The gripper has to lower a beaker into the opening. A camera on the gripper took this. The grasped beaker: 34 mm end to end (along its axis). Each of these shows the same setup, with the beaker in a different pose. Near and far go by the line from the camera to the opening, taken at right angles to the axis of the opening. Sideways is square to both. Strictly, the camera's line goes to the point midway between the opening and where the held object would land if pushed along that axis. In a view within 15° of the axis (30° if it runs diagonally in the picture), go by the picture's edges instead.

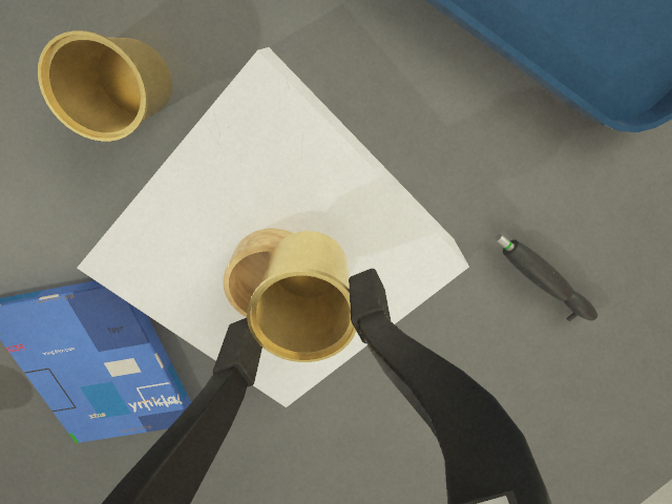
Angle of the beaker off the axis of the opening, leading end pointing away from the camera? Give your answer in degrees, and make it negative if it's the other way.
0.0
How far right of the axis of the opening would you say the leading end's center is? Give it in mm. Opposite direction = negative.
13.3
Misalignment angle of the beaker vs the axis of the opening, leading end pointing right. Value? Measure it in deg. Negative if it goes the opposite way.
0.0
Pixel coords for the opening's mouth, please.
[269, 287]

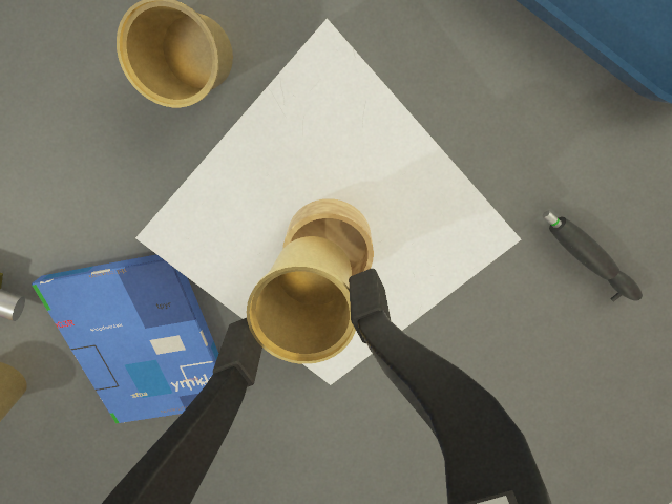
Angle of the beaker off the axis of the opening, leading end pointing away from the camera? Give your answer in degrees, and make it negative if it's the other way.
4.3
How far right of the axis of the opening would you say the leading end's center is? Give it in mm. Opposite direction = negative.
-5.1
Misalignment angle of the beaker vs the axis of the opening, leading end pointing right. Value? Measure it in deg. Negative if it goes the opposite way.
2.9
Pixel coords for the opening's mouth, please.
[328, 255]

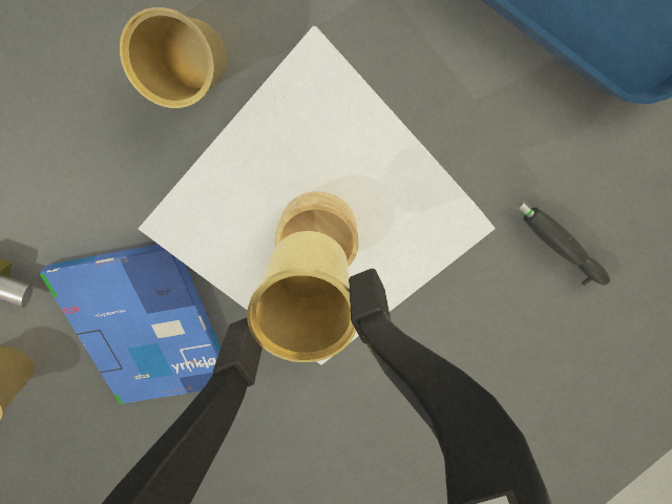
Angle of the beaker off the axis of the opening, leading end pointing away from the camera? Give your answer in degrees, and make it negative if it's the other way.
0.0
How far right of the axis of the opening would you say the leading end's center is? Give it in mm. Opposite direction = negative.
-2.2
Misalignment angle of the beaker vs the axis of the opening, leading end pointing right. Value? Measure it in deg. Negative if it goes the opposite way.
0.0
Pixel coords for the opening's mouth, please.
[316, 244]

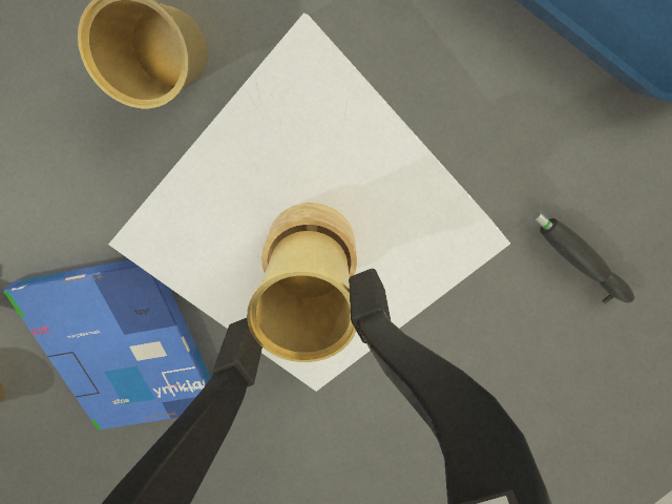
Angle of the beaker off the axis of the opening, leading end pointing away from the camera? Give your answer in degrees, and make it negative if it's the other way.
0.0
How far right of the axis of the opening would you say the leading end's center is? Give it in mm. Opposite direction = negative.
0.0
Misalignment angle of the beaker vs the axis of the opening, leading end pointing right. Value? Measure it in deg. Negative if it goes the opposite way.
0.0
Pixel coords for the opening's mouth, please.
[309, 262]

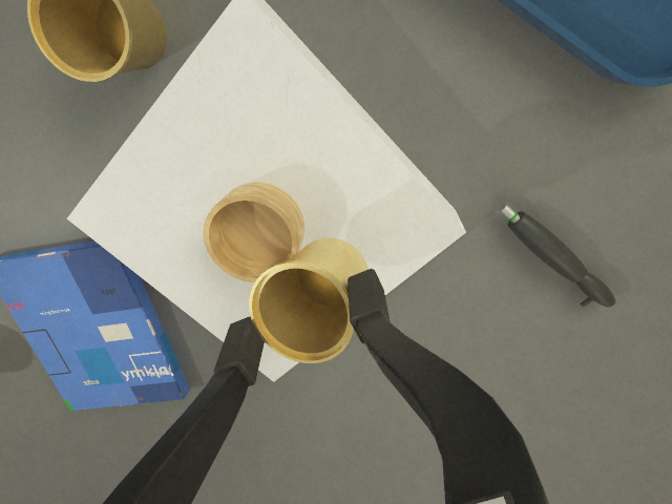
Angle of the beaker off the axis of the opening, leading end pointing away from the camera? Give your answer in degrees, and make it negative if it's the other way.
0.4
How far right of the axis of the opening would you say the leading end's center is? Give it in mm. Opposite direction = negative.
33.4
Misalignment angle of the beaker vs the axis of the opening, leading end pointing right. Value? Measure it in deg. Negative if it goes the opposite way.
12.5
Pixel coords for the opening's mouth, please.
[250, 241]

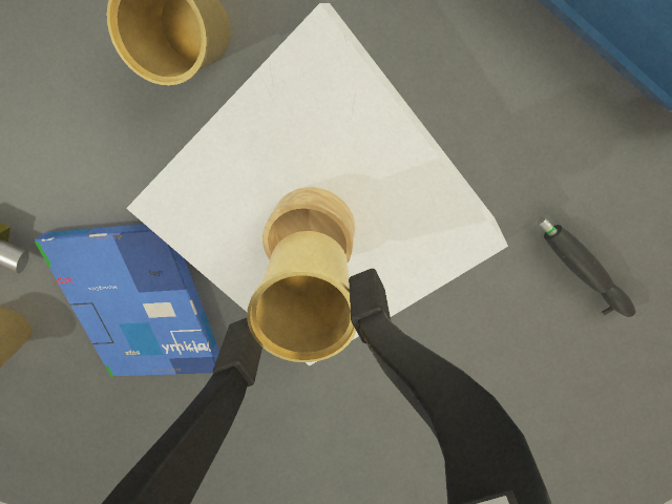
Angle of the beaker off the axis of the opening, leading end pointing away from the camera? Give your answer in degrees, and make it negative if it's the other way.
4.6
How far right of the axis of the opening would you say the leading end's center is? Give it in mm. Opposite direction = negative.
3.3
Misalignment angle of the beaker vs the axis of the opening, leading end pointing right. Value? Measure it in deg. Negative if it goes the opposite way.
-5.2
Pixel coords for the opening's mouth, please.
[307, 245]

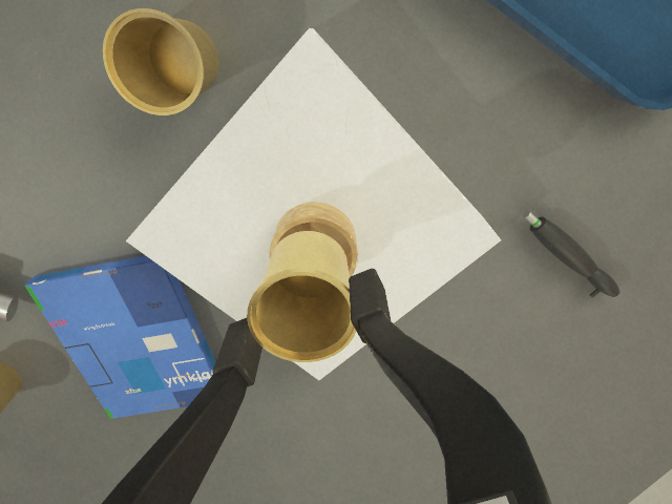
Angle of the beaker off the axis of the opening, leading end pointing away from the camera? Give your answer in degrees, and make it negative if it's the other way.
0.0
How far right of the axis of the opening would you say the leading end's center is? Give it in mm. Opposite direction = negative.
-1.5
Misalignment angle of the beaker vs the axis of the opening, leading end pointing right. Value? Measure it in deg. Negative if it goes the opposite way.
0.0
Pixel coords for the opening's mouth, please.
[313, 257]

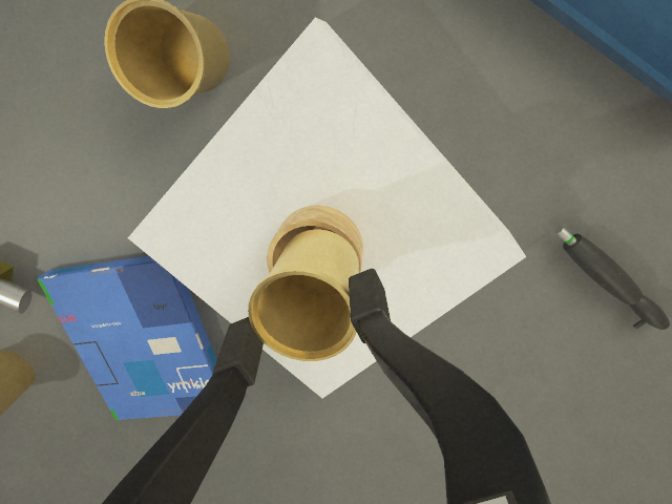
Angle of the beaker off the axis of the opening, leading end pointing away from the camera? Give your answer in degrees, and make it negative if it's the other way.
-3.3
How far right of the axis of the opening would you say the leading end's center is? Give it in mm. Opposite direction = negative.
2.5
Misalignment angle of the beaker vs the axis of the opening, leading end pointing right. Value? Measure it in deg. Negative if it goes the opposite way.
0.3
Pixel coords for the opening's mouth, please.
[313, 264]
